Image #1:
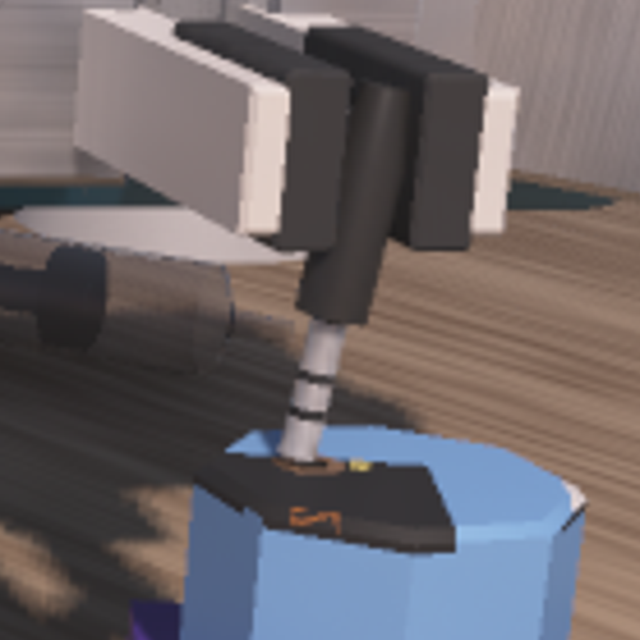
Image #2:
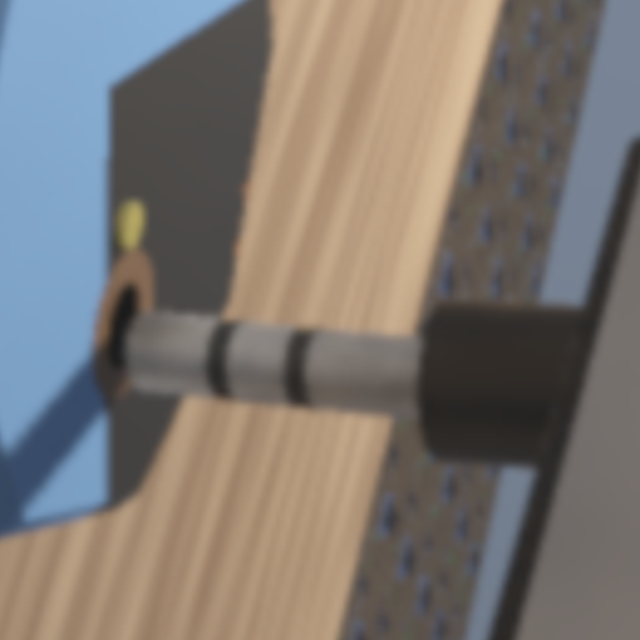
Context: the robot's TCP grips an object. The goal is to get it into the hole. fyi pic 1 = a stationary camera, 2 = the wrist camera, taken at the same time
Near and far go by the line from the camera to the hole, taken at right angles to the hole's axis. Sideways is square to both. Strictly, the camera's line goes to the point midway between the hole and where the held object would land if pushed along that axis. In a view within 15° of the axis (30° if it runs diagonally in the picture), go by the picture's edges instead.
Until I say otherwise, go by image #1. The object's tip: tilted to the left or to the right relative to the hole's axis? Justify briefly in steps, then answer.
Tip at (295, 460)
30 mm back along its center line: (371, 145)
If it were straight, that would be at (326, 140)
The difference has a component of 45.4 px to the right
At about 11.12 px/mm, that's 45.4 / 11.12 = 4.1 mm
Its rear end leans asin(4.1 / 30) = 8° that way, so its tip points to the left
=> left

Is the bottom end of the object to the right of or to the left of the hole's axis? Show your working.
Tip at (295, 460), hole at (308, 463)
Gap along the axis ≈ 0.3 mm
Pushed straight in, it lands at (295, 464)
Its miss has a component of 13.2 px to the left
Scale that way ≈ 10.77 px/mm
Offset = 13.2 / 10.77 = 1.2 mm
=> left

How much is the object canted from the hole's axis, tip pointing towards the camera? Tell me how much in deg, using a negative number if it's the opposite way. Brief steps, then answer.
If it were straight, the object would be seen about 75° from end-on
It's seen about 79° from end-on
Its rear end leans 79 - 75 = 4° further from the camera, so its tip points nearer to the camera
=> 4
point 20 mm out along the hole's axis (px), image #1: (329, 253)
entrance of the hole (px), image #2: (123, 325)
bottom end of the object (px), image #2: (134, 349)
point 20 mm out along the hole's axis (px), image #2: (584, 415)
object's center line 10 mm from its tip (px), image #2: (350, 372)
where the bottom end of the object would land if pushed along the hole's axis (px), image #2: (126, 347)
